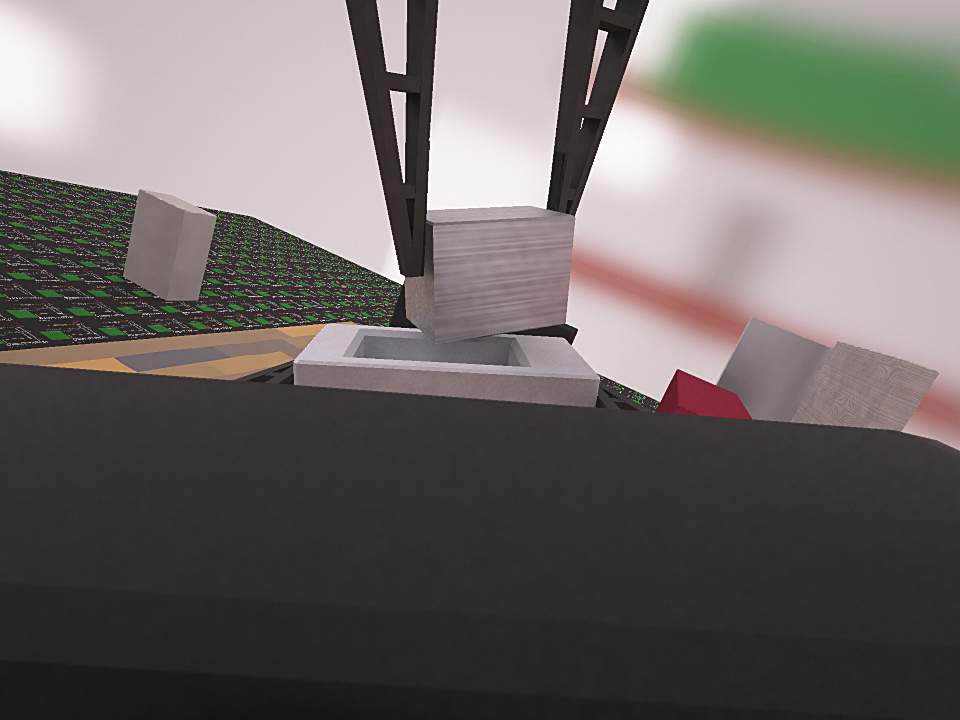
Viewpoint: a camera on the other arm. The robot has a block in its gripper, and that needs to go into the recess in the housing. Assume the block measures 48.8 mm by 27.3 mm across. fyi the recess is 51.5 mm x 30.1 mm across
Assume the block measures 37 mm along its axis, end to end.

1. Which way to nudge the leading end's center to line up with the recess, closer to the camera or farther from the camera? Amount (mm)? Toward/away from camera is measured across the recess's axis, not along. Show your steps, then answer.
Leading end at x=485, y=321, recess at x=438, y=346
Gap along the axis ≈ 5.9 mm
Pushed straight in, it lands at x=484, y=338
Its miss has a component of 11.4 px farther from the camera
Scale that way ≈ 0.78 px/mm
Offset = 11.4 / 0.78 = 14.6 mm
So: Closer, 14.6 mm
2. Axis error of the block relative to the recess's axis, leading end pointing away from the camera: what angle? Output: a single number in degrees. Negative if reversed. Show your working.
If it were straight, the block would be seen about 77° from end-on
It's seen about 71° from end-on
Its tail end leans 77 - 71 = 6° closer to the camera, so its leading end points farther from the camera
So: 6
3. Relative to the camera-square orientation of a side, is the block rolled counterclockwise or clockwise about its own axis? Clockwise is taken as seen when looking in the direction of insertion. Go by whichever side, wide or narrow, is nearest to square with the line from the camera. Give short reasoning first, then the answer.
Across its leading end, its midline runs from x=421, y=331 to x=542, y=313
Square to the camera, that would run from x=417, y=320 to x=553, y=323
So it's rolled about 28° counterclockwise
So: Counterclockwise
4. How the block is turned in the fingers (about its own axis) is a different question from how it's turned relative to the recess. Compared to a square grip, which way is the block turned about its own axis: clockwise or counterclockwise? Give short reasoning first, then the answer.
Across its leading end, its midline runs from x=421, y=331 to x=542, y=313
Square in the fingers, that would run from x=426, y=335 to x=536, y=310
So it's rolled about 9° clockwise
So: Clockwise
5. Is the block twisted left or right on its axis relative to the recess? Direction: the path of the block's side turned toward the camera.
Right
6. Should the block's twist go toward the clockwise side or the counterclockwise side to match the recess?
clockwise
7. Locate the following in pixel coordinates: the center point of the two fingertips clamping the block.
x=486, y=268
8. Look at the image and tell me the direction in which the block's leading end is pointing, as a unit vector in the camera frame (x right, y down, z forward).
[-0.02, 0.91, 0.40]
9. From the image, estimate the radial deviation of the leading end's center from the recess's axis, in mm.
21.0 mm
